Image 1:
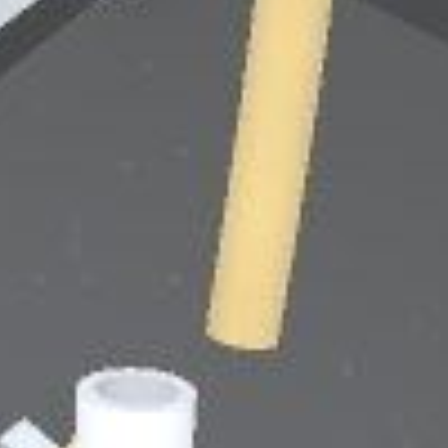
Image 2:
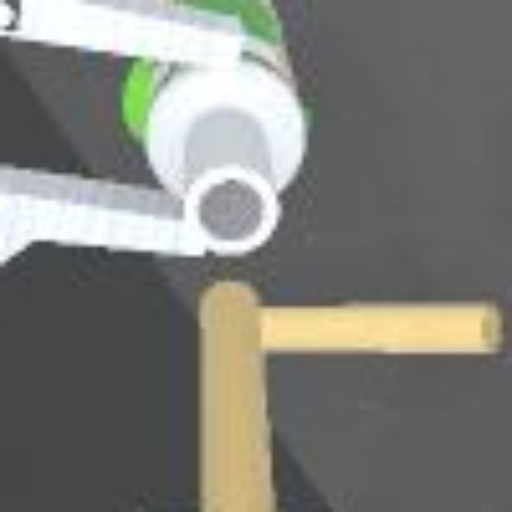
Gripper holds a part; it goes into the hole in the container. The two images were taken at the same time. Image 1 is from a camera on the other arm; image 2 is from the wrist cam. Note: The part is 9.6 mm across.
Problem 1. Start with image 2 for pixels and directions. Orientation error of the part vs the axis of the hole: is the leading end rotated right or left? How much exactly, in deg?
right, 1 degree
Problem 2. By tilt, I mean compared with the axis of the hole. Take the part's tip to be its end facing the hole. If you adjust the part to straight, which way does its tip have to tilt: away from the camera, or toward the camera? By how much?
Away from the camera, 5 degrees
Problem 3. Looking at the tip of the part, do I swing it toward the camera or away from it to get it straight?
Away
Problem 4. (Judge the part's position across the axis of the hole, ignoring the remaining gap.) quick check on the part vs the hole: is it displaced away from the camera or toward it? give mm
away from the camera, 14 mm
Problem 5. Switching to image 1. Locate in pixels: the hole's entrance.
[136, 389]
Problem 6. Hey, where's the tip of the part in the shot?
[241, 336]
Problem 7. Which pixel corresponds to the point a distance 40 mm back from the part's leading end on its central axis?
[288, 35]
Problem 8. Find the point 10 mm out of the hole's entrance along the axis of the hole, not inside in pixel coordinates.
[141, 317]
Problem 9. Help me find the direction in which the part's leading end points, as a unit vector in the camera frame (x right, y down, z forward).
[-0.11, 0.96, 0.26]
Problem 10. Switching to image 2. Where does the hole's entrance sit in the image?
[231, 211]
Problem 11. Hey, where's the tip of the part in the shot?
[229, 305]
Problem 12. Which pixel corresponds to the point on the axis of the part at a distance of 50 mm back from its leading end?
[237, 497]
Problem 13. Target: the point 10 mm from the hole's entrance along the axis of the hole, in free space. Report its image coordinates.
[232, 235]
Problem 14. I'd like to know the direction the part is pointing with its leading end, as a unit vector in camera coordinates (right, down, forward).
[0.03, -0.45, 0.89]
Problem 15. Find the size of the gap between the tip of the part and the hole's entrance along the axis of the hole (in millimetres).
7 mm
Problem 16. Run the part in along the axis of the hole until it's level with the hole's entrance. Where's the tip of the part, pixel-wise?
[228, 287]
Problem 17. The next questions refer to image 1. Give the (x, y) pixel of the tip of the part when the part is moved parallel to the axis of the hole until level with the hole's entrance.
[237, 385]
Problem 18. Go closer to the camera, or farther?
Closer.
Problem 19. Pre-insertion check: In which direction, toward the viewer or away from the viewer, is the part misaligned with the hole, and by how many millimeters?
Away from the viewer, 4 mm
